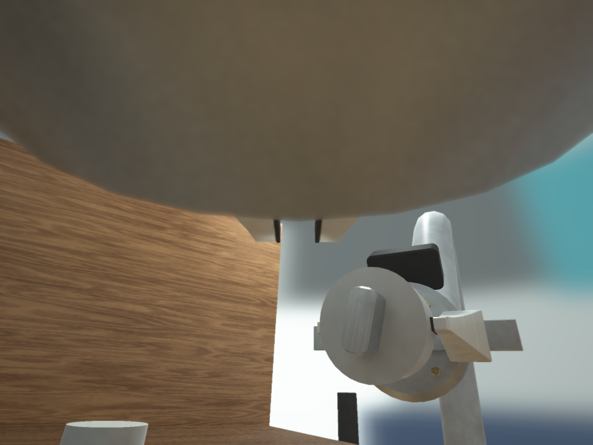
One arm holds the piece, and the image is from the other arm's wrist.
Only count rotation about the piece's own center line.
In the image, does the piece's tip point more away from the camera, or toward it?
Toward

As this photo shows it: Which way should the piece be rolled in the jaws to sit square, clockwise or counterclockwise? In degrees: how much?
Counterclockwise, 15°

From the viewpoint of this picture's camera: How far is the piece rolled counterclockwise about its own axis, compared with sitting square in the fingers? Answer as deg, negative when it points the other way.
-15
